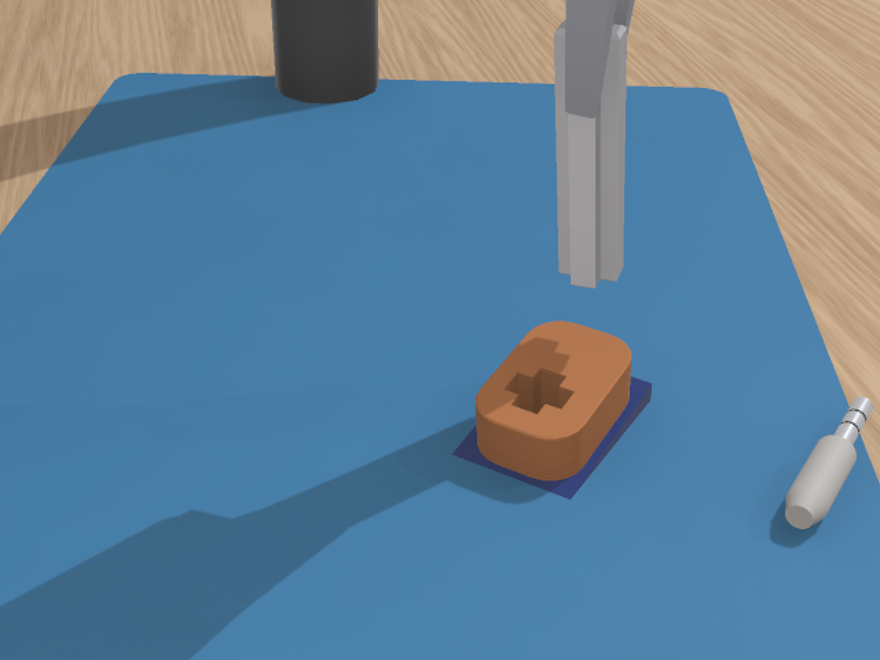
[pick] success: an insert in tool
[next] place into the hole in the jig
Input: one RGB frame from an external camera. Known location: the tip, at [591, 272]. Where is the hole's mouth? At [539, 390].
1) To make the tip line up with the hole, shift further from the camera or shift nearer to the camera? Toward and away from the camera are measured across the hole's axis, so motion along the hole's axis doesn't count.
nearer
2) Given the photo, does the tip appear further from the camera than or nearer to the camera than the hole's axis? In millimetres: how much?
further, 31.4 mm
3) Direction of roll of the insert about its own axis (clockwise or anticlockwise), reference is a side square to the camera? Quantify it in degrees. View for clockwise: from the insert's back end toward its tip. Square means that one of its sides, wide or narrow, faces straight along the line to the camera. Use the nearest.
clockwise, 16 degrees
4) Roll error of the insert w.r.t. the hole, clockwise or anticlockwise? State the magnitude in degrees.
anticlockwise, 10 degrees
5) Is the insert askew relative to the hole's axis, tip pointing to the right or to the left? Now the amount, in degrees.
right, 1 degree
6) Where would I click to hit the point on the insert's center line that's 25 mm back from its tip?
[590, 204]
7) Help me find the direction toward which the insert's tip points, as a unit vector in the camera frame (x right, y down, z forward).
[0.08, 0.79, 0.60]
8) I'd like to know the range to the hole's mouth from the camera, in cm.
38.2 cm
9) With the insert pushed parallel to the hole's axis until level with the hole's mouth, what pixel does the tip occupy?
[589, 327]
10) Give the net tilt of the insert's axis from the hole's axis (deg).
2 degrees
